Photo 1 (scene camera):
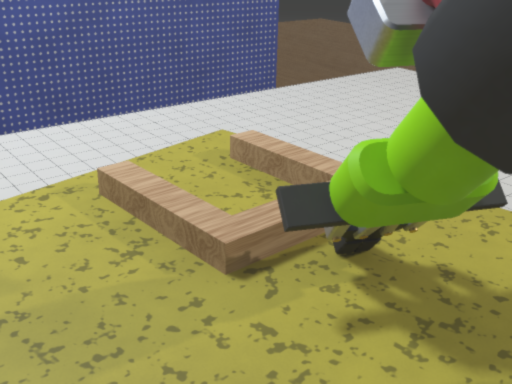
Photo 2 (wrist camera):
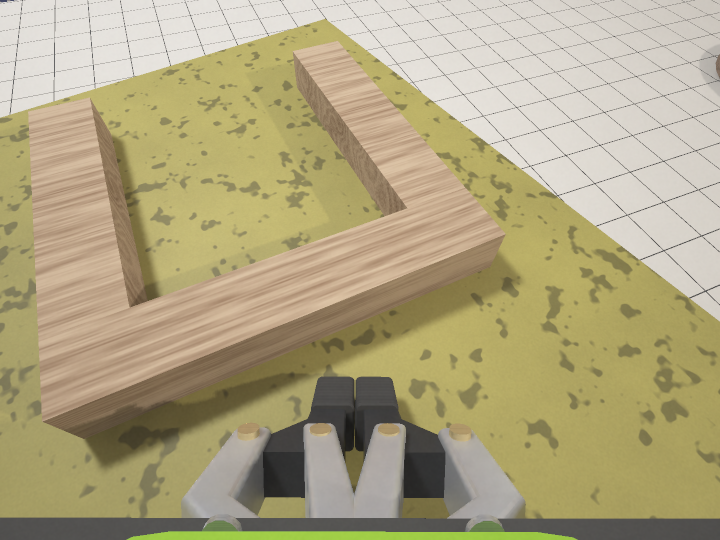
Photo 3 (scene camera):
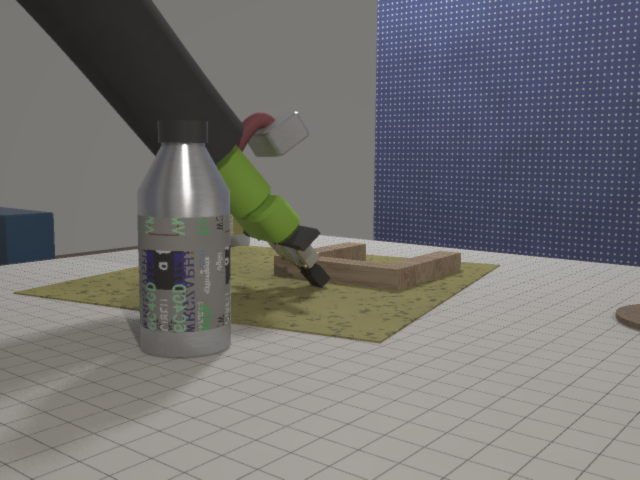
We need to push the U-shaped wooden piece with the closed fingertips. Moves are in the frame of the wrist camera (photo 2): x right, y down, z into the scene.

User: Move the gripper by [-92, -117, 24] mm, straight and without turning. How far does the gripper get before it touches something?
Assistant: About 16 mm
